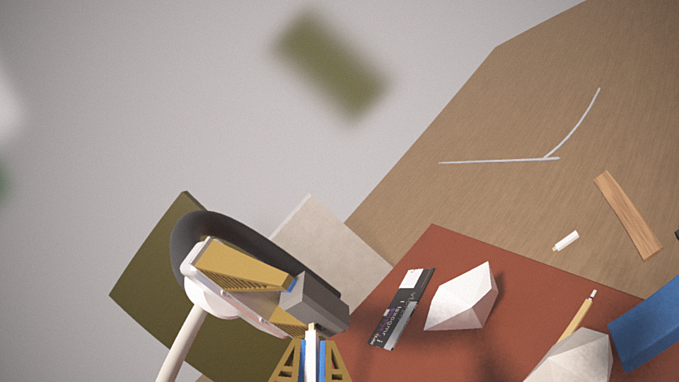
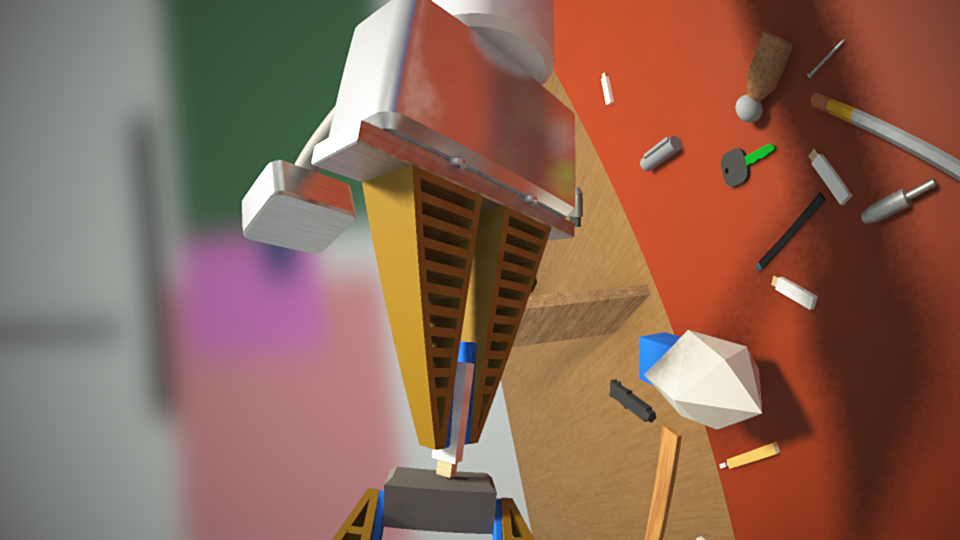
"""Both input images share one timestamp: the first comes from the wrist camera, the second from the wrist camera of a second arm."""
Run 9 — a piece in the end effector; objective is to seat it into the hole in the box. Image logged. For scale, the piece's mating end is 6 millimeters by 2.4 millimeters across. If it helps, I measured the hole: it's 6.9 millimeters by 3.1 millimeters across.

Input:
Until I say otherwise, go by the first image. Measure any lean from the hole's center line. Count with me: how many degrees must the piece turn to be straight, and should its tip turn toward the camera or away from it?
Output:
2 degrees, away from the camera.
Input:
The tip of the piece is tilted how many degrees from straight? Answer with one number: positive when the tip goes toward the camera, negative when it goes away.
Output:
+2°
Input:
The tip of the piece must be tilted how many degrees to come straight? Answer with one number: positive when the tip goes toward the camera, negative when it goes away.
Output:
-2°
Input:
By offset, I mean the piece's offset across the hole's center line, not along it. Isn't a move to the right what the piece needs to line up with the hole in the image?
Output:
Yes
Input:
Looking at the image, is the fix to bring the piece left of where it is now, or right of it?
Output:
The fix is to bring it right.
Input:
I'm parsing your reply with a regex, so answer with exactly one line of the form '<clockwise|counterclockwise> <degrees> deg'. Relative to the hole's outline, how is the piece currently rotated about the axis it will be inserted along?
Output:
clockwise 30 deg
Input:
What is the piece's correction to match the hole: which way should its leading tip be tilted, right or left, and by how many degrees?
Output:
Right, 2 degrees
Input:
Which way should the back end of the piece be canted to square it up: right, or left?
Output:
It should be canted left.
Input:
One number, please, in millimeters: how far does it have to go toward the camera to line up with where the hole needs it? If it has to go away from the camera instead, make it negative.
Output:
-2.1 mm
